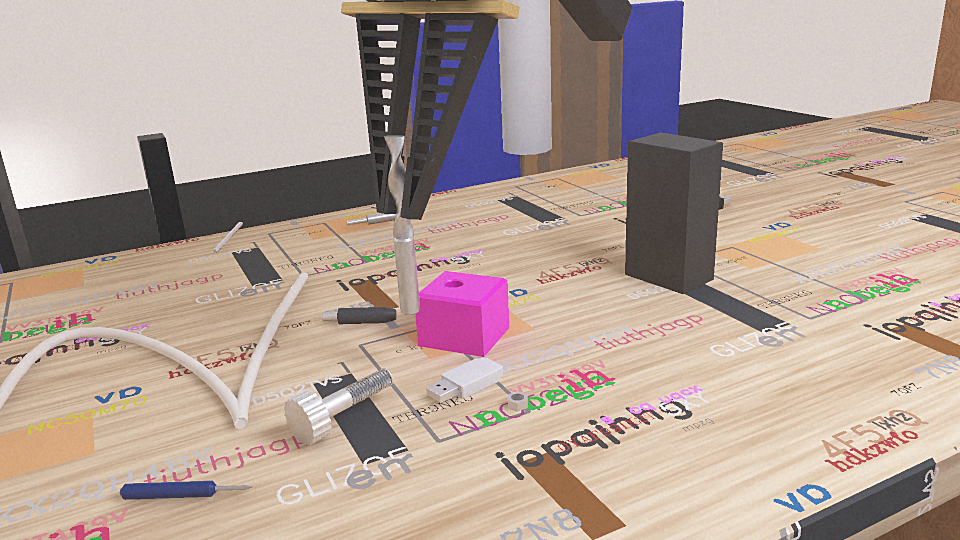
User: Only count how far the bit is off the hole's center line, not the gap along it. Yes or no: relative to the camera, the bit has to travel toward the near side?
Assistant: No
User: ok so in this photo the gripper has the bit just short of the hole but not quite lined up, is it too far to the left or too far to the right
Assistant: too far to the left
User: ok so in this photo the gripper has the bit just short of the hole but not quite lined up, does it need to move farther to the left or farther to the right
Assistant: farther to the right
